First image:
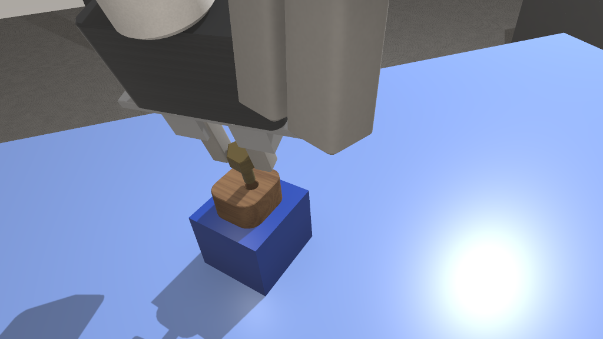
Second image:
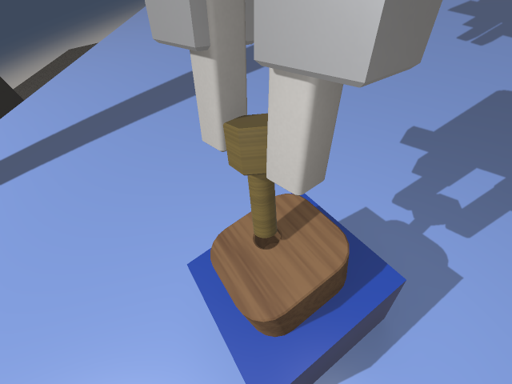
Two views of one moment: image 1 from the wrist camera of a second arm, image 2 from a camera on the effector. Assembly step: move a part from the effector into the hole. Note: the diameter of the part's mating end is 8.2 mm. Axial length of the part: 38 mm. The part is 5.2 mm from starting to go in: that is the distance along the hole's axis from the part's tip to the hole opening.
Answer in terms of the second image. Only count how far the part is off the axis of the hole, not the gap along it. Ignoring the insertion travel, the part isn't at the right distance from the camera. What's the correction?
Move it farther from the camera.
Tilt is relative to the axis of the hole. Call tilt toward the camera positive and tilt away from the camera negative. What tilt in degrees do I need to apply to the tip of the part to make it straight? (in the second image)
-18°
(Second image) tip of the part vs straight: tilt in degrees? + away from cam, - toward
-18°
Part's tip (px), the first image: (249, 178)
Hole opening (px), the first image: (251, 184)
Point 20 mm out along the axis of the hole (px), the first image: (246, 162)
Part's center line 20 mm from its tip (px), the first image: (245, 164)
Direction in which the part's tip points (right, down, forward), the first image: [0.03, 0.48, 0.88]
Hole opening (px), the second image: (267, 236)
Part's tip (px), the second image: (265, 230)
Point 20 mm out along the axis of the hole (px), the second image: (255, 203)
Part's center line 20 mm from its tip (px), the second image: (261, 178)
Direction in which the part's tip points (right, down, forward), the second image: [0.08, 0.87, 0.48]
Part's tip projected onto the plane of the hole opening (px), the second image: (268, 237)
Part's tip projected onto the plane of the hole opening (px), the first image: (250, 184)
